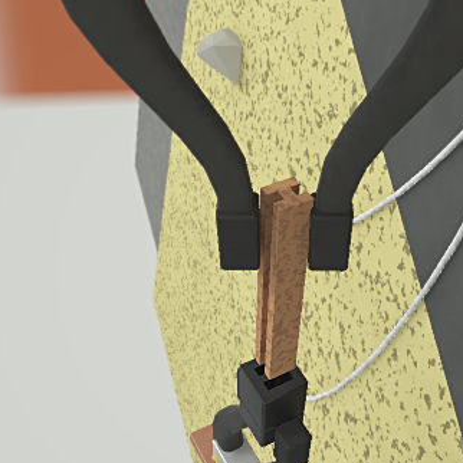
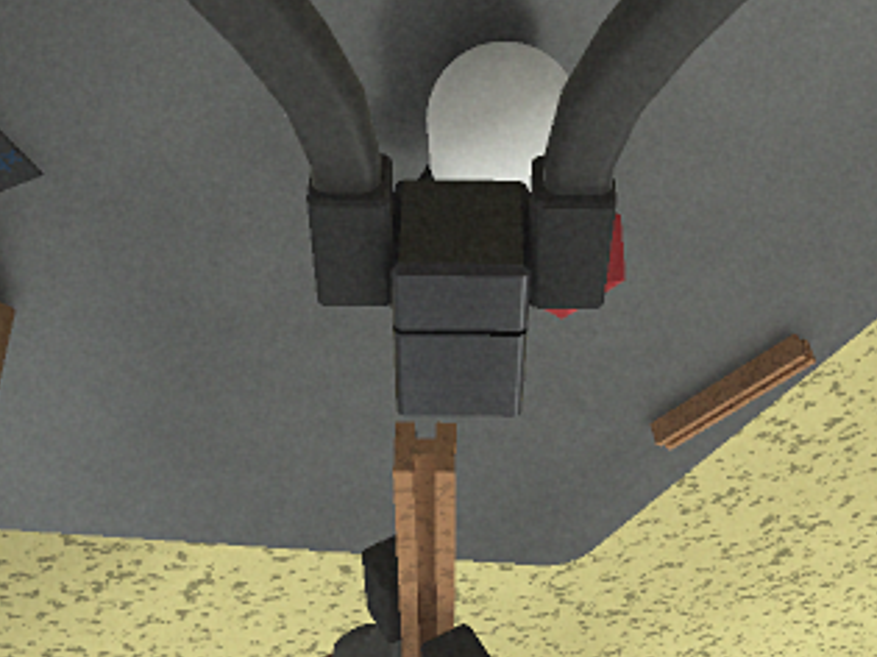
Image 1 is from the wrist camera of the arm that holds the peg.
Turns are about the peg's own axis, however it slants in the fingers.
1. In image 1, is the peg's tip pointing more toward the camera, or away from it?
Away

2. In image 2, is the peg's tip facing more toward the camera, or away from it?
Toward

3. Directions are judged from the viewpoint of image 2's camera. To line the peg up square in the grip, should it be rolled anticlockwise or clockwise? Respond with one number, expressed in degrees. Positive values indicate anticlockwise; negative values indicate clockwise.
+31

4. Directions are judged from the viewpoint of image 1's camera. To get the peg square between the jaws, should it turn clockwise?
Yes
